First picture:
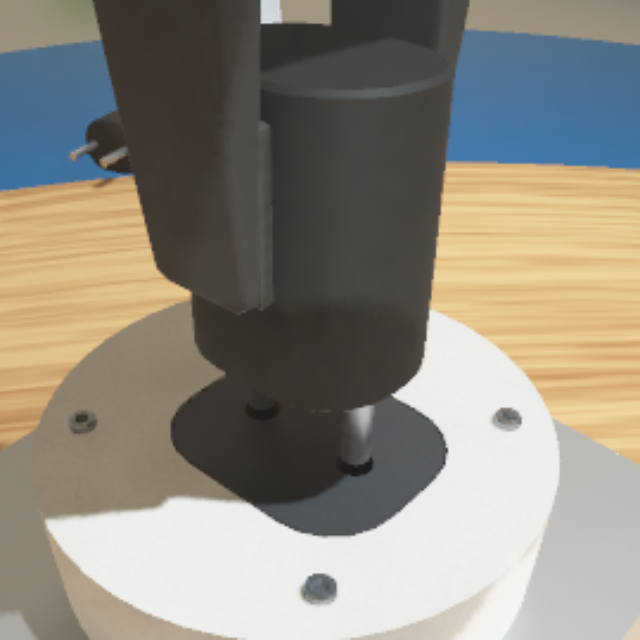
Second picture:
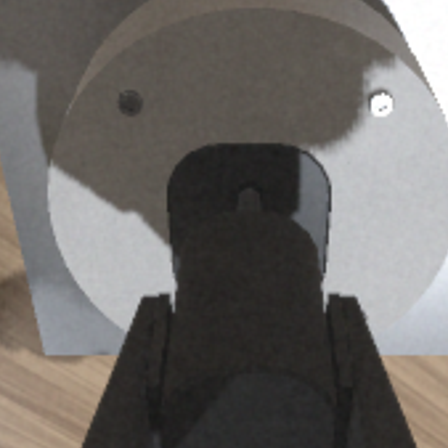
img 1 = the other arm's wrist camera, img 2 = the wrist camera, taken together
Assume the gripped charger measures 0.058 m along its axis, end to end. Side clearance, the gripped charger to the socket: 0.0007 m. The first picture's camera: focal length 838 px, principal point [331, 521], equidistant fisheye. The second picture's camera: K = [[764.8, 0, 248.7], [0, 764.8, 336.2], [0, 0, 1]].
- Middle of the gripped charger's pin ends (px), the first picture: [307, 429]
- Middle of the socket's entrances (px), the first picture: [307, 434]
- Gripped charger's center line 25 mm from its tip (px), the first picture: [308, 290]
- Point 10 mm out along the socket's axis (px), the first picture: [307, 383]
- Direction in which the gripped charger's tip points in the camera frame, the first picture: [-0.03, 0.68, 0.73]
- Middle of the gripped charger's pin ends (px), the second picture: [249, 237]
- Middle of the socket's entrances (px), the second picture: [249, 234]
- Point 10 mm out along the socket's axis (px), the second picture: [249, 262]
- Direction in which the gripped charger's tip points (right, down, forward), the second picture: [0.00, -0.64, 0.77]
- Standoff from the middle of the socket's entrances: 1.1 mm
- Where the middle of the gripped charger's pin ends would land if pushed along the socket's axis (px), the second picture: [249, 234]
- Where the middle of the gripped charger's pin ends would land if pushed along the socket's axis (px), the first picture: [307, 434]

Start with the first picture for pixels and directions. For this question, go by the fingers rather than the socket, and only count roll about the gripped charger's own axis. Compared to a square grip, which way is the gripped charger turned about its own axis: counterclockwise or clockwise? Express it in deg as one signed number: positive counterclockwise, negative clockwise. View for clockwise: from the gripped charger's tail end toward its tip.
0

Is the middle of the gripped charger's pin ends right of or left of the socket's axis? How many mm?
0.0 mm
